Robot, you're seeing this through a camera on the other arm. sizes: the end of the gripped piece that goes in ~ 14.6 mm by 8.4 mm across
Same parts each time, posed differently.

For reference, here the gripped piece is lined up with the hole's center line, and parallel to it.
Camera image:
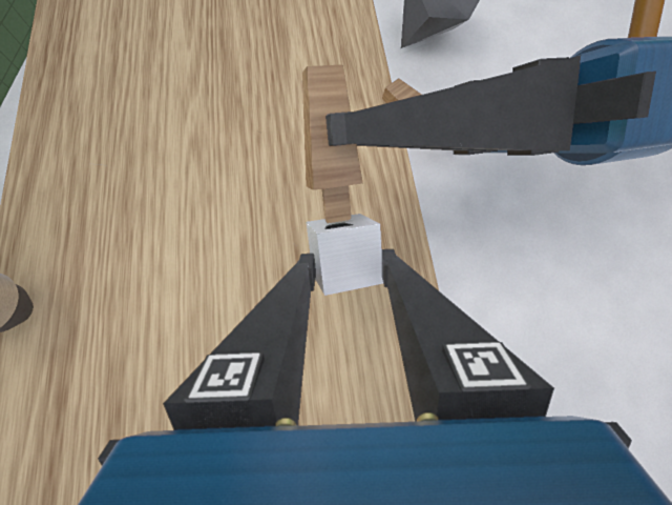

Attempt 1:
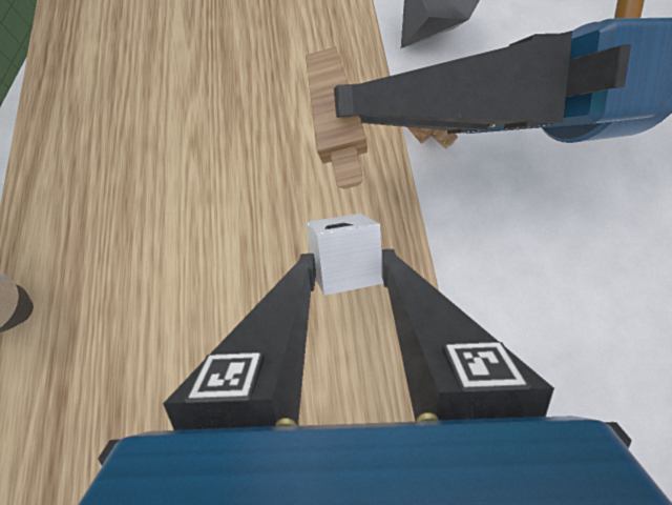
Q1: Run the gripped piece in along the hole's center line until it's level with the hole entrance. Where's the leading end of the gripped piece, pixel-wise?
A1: [354, 222]

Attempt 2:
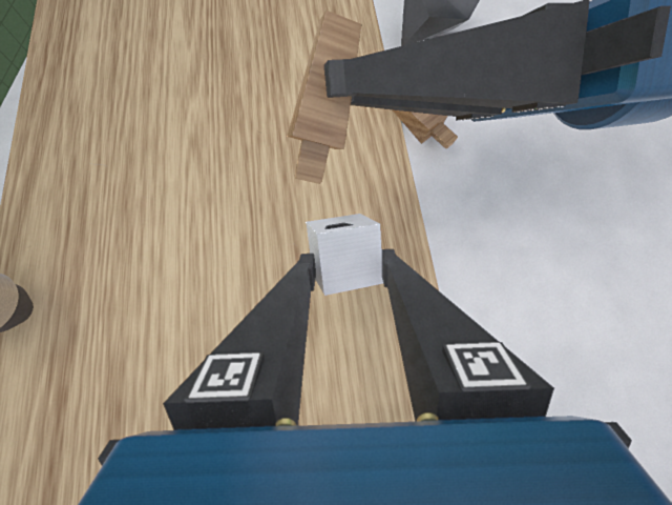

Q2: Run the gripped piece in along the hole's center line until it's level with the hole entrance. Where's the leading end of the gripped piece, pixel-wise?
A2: [312, 229]

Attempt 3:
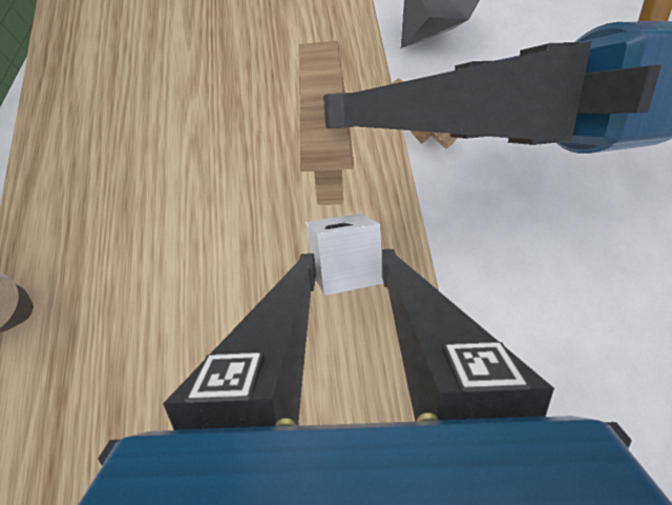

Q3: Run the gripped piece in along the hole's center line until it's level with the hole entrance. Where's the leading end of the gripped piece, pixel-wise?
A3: [333, 224]

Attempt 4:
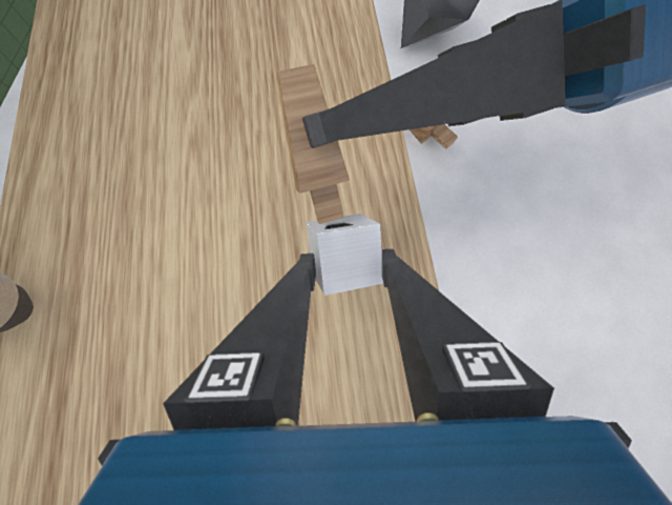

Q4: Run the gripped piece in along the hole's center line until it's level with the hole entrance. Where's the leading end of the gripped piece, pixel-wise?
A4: [330, 226]
